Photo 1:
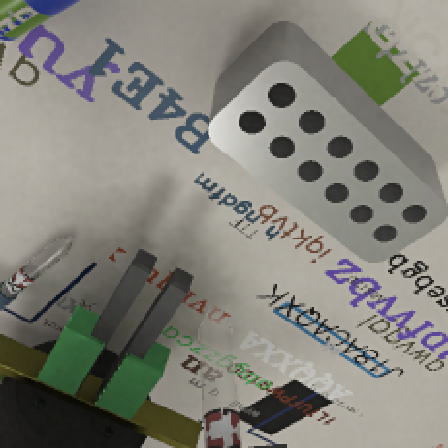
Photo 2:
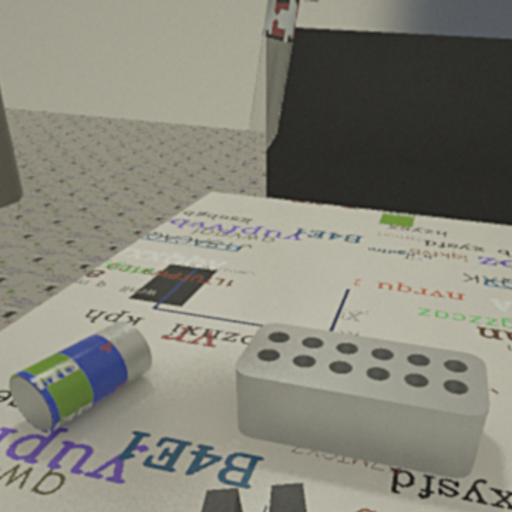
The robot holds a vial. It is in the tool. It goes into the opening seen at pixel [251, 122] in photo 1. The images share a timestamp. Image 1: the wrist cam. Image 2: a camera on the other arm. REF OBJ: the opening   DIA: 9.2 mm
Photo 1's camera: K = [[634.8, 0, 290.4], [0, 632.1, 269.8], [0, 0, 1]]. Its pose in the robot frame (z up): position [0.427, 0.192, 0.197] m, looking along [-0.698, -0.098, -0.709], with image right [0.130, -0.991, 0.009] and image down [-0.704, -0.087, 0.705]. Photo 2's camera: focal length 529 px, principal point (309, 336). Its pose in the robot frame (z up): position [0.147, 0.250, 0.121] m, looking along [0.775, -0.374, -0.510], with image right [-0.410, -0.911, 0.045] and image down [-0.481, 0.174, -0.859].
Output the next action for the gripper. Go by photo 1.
Tilt the vial's tail end 8° to the left and 6° toward the viewer, pivoting on its tip. Shift the vial 6.6 mm to the right and 7.9 mm toward the viewer. Then guide it straight in.
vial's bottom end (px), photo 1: (213, 306)
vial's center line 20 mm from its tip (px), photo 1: (218, 373)
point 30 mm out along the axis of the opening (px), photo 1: (248, 175)
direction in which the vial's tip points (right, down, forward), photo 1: [-0.13, -0.78, 0.61]
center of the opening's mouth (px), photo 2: (268, 355)
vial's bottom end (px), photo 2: (258, 155)
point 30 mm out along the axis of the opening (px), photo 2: (269, 285)
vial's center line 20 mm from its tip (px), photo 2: (270, 83)
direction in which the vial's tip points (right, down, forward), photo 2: [-0.21, 0.82, 0.53]
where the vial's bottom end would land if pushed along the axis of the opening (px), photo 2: (259, 369)
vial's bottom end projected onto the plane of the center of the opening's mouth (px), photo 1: (230, 140)
